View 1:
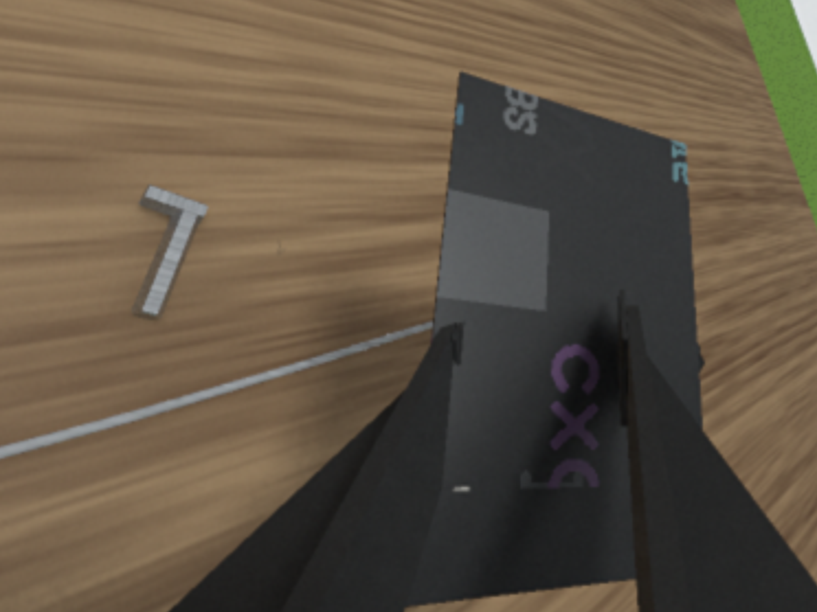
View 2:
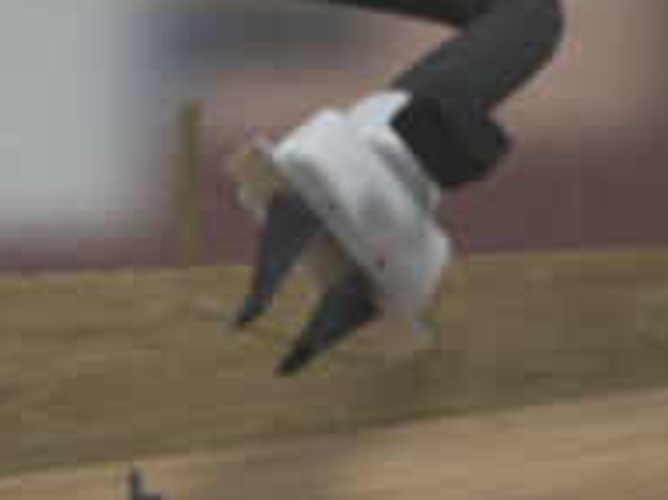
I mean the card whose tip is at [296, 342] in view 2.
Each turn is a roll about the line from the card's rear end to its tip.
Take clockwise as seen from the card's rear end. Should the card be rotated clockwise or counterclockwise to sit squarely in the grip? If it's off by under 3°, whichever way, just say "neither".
Counterclockwise
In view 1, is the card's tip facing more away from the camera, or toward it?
Away
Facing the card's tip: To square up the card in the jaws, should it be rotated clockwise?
Yes
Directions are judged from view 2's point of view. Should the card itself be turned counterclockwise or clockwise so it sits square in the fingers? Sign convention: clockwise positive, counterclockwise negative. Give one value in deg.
32
